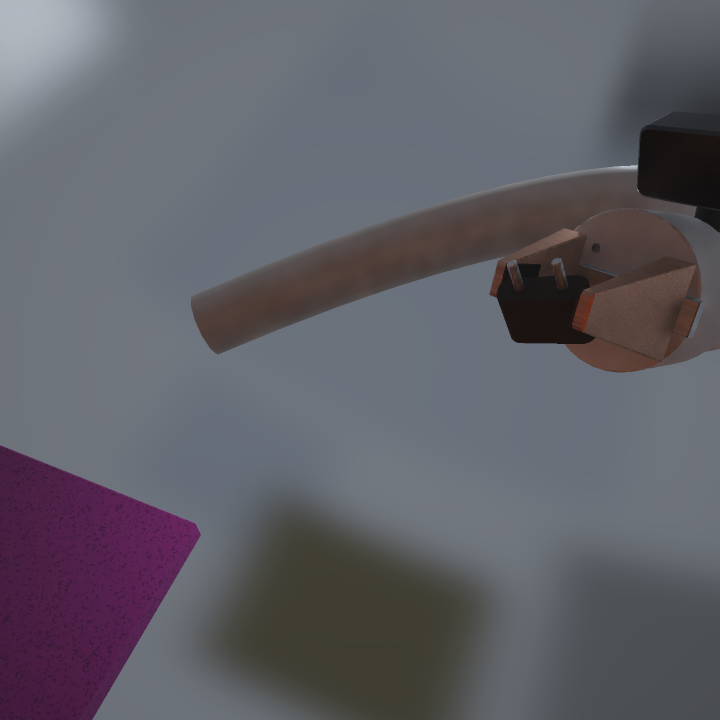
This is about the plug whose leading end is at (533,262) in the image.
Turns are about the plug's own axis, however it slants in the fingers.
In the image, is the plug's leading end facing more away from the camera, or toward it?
toward

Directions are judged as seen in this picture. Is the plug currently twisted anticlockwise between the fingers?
yes
